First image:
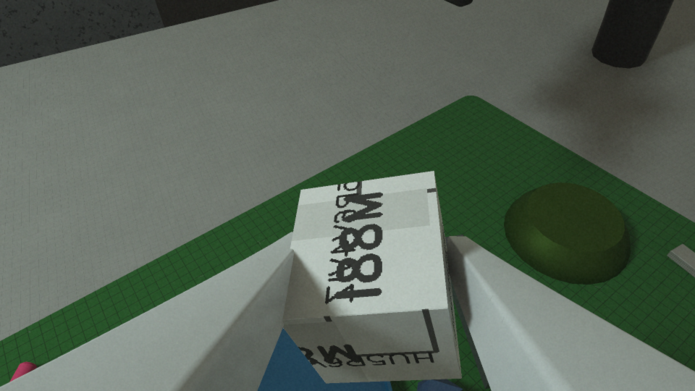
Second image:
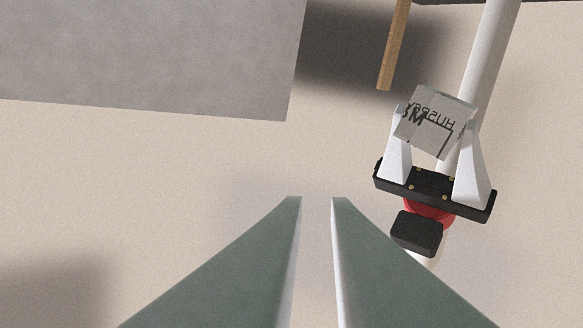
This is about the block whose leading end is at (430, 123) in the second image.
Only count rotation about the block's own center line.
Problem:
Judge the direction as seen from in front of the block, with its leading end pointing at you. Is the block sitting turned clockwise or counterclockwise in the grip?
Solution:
clockwise

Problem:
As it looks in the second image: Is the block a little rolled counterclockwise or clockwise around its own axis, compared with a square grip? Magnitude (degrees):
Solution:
13° clockwise

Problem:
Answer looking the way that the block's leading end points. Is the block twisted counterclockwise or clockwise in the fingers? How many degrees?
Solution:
13° counterclockwise

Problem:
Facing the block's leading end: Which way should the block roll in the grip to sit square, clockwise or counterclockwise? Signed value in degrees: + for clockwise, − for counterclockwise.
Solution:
-13
